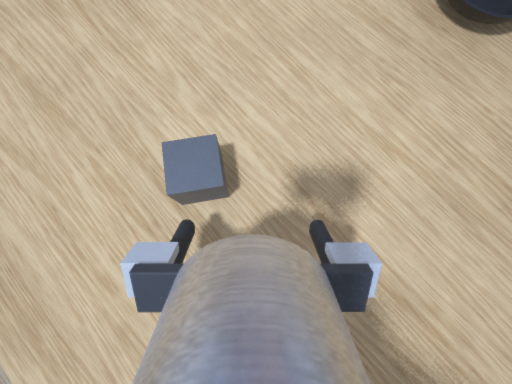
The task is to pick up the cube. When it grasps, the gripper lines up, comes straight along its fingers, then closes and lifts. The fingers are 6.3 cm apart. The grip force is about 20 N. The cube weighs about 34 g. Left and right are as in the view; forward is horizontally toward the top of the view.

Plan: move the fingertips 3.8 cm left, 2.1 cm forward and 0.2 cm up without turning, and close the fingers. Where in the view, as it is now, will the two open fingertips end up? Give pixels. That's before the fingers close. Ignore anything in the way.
[129, 188] and [241, 189]

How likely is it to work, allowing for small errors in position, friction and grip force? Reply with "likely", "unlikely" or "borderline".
unlikely
